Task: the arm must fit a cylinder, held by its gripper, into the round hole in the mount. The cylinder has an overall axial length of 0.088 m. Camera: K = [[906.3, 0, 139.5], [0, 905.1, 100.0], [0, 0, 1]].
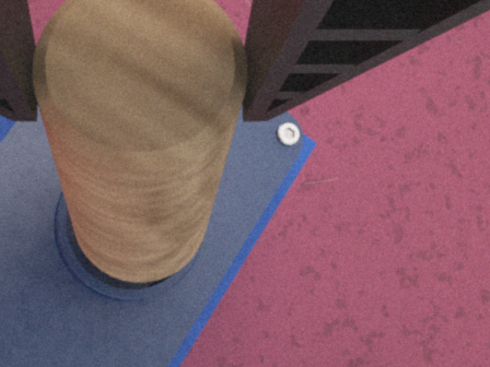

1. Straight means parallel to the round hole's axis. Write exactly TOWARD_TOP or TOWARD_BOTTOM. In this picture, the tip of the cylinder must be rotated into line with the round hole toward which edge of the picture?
TOWARD_TOP

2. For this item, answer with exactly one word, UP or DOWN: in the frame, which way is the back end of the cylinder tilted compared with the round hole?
UP

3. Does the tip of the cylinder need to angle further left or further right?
Further left

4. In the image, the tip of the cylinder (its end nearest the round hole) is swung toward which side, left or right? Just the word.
right
